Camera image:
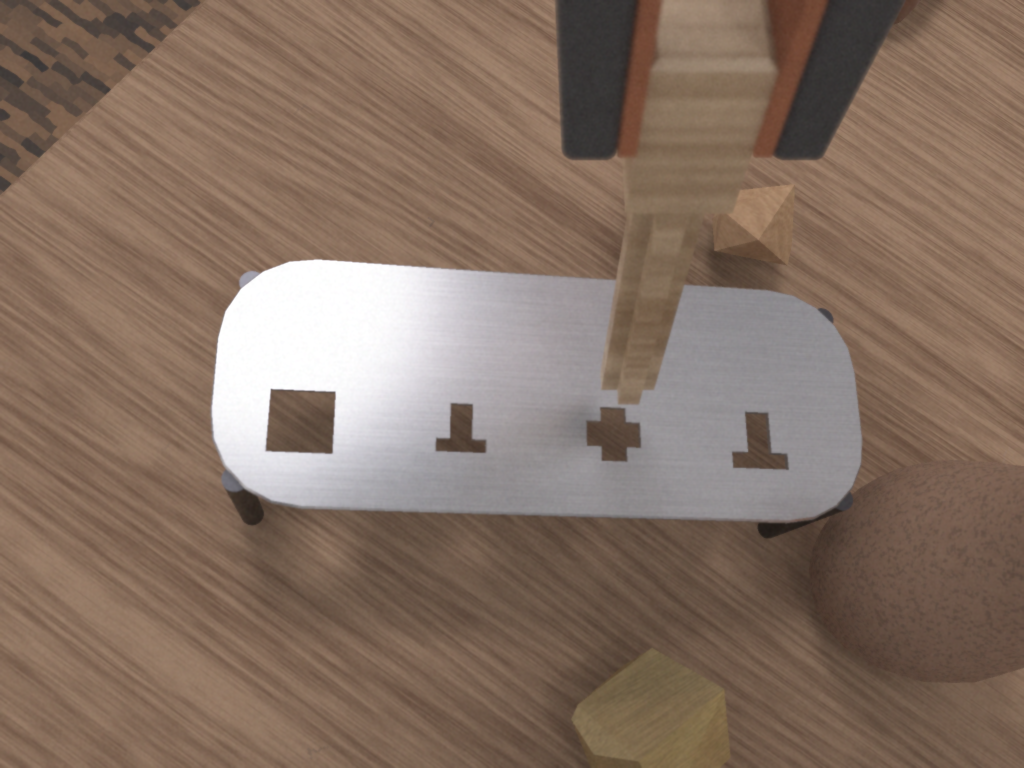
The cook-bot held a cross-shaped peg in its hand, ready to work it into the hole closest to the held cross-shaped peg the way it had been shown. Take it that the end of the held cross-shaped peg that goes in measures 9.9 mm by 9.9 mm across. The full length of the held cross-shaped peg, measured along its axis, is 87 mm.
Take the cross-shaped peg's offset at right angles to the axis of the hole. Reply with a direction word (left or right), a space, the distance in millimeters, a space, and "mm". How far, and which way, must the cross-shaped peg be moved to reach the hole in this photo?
right 1 mm
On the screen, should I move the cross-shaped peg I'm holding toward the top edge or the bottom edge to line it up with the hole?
bottom
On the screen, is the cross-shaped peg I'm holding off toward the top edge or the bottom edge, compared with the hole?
top
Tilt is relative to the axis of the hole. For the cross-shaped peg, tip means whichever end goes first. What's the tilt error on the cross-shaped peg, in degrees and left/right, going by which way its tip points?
9° right
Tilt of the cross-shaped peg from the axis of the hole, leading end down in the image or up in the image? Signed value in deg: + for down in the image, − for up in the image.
9
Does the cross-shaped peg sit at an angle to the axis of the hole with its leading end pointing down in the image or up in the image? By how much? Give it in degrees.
9° down
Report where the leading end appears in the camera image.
(626, 382)
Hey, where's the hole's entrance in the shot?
(613, 434)
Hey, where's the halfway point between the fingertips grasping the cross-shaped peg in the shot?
(689, 110)
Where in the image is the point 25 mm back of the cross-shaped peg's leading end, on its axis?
(642, 312)
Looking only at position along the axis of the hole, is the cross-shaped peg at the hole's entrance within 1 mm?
No
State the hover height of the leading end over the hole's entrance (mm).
16
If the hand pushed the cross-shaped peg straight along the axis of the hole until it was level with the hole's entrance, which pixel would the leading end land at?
(605, 405)
